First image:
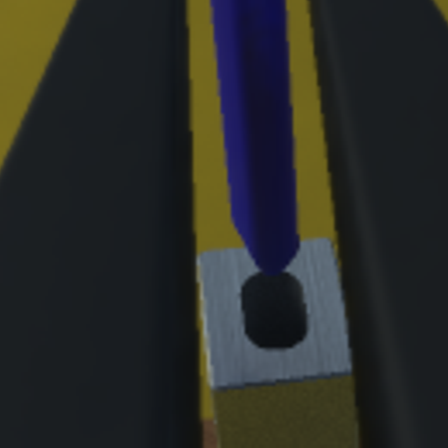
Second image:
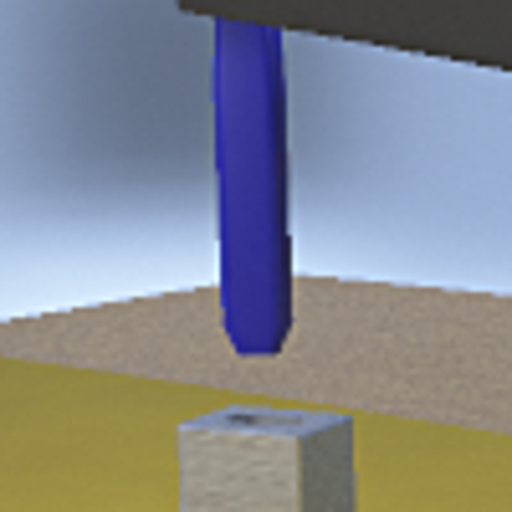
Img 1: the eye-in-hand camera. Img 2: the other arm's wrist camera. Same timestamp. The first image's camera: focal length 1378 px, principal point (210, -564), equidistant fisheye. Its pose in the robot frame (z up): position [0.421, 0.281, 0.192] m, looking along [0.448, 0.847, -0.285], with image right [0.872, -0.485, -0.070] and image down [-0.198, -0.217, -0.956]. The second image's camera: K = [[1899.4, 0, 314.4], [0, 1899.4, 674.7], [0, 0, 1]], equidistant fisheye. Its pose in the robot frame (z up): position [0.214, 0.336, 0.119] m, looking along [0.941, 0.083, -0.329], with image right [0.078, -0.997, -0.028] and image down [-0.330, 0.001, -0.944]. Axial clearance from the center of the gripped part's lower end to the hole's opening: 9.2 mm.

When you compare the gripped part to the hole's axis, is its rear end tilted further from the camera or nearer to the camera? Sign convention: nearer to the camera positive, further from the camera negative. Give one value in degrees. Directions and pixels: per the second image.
0
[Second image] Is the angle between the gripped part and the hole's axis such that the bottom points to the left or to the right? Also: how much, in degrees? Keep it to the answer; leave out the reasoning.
0°
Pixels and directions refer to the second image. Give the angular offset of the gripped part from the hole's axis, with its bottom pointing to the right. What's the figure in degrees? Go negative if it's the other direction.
0
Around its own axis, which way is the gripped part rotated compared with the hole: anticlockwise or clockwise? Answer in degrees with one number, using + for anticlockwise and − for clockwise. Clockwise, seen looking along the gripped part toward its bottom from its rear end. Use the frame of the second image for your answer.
16
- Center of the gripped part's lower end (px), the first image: (266, 255)
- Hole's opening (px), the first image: (274, 309)
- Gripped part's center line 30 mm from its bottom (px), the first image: (251, 48)
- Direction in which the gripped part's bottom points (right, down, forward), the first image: [0.07, 0.96, 0.28]
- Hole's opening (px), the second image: (265, 419)
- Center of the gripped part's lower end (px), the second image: (258, 353)
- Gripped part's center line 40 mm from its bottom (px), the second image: (248, 55)
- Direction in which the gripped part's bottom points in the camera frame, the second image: [0.03, 0.94, 0.33]
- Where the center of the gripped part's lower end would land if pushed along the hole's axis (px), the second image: (261, 419)
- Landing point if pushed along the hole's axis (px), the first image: (270, 306)
